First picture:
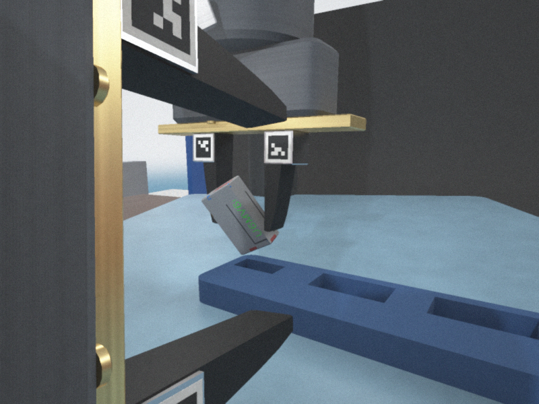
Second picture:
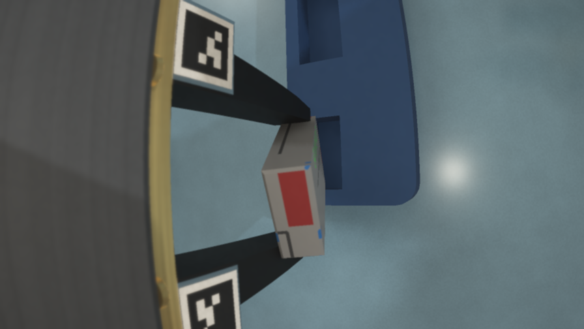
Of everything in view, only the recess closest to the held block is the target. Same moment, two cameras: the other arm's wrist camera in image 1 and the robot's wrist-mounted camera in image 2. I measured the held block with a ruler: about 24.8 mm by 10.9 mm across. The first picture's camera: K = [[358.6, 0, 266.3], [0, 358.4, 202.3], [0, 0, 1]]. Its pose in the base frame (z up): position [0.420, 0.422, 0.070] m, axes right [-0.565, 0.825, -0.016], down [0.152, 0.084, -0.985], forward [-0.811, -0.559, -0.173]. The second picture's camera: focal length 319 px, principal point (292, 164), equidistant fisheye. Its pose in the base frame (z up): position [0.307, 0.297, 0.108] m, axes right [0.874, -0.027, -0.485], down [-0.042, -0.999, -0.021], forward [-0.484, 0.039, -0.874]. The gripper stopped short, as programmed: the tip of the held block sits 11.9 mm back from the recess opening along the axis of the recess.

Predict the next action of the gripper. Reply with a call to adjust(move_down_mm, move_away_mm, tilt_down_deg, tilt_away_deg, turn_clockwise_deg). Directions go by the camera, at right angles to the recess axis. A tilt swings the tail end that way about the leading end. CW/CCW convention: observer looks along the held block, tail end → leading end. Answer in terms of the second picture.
adjust(-0.5, -2.1, -22, 26, 0)
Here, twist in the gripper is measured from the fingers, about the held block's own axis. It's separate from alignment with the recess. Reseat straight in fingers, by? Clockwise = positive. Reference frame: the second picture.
+5°
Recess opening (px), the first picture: (259, 265)
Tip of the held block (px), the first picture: (260, 244)
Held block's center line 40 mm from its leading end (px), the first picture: (219, 188)
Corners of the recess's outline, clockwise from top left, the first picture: (233, 264), (247, 258), (285, 266), (272, 274)
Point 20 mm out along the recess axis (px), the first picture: (258, 232)
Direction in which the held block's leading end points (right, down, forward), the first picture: [0.57, 0.80, 0.17]
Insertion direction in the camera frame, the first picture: [0.02, 0.98, 0.17]
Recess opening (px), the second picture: (324, 153)
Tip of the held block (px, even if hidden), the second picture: (304, 152)
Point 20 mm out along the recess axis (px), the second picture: (299, 149)
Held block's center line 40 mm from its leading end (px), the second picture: (294, 216)
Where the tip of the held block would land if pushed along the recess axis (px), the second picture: (319, 153)
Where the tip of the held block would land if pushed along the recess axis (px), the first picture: (260, 264)
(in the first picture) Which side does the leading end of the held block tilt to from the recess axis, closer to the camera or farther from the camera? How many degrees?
Farther, 1°
